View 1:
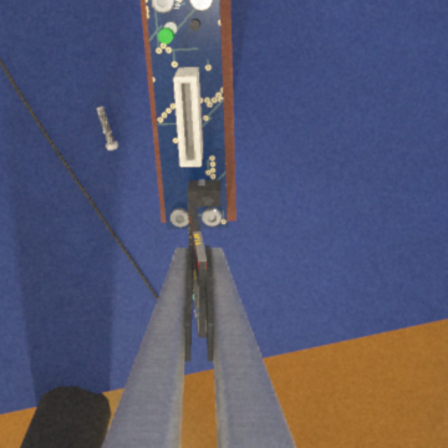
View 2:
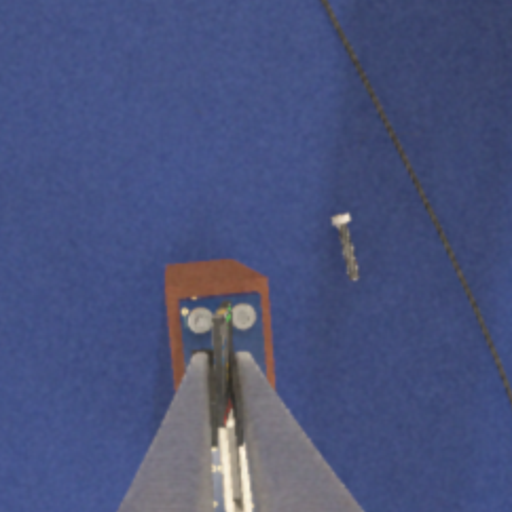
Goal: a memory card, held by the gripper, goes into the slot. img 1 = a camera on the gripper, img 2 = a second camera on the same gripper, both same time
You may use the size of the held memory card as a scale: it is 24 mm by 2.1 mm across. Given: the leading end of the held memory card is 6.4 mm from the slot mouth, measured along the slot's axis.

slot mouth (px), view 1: (187, 123)
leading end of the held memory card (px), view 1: (191, 233)
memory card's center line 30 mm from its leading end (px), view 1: (201, 295)
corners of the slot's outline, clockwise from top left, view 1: (180, 83), (190, 83), (194, 160), (185, 161)
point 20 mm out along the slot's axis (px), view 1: (182, 147)
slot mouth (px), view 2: (236, 471)
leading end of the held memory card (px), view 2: (229, 347)
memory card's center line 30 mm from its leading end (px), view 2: (219, 371)
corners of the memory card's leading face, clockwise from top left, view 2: (223, 300), (231, 299), (234, 394), (226, 394)
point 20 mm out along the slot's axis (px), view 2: (243, 497)
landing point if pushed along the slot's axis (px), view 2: (227, 344)
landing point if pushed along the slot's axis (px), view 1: (192, 223)

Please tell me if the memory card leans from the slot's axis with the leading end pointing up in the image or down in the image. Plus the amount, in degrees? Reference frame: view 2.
up, 1°

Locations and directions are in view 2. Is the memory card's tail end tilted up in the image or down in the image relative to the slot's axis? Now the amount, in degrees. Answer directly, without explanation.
down, 1°

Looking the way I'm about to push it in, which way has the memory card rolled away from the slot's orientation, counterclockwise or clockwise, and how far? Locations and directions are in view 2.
Clockwise, 3°.

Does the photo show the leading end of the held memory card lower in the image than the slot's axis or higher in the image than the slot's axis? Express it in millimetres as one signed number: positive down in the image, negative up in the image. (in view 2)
-34.5

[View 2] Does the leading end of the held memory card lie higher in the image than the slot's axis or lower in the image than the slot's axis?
higher

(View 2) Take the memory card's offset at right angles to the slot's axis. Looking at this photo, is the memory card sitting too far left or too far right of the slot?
It's sitting too far left.

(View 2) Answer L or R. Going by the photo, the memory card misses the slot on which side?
L

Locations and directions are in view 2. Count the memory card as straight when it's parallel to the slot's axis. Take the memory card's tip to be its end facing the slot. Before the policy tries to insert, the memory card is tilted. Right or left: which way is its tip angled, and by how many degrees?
Right, 8 degrees

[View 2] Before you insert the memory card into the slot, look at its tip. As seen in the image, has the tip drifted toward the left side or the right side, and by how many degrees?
The right side, 8 degrees
